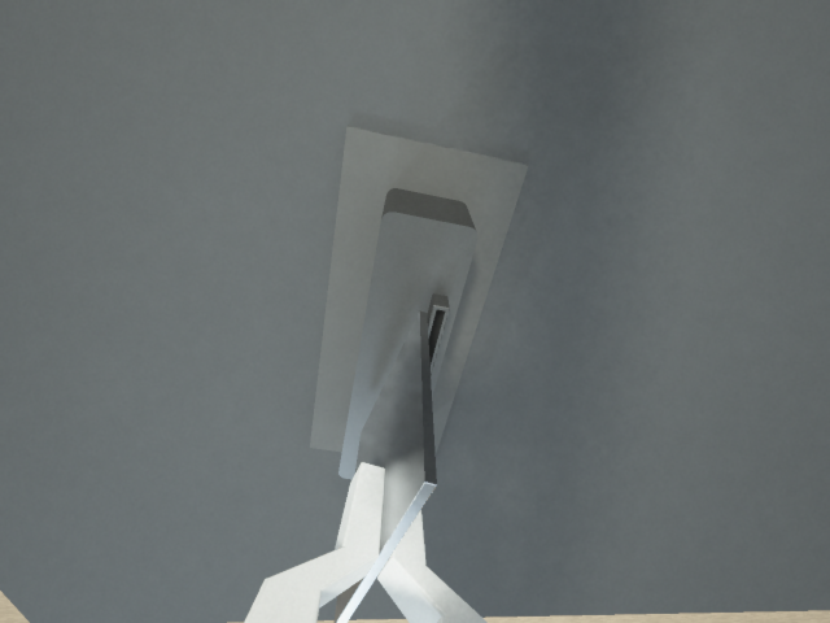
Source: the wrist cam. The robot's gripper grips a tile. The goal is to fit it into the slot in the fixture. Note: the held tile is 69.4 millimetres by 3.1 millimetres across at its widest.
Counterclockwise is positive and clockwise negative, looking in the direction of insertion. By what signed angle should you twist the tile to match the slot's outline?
+11°
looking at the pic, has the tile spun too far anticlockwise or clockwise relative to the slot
clockwise
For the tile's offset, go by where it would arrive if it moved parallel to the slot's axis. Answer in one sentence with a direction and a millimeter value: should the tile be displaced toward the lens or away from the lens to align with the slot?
It should be displaced 1.9 mm away from the lens.
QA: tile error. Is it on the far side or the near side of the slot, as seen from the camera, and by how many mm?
Near side, 1.9 mm
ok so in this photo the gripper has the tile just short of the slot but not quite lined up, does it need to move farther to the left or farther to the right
farther to the right
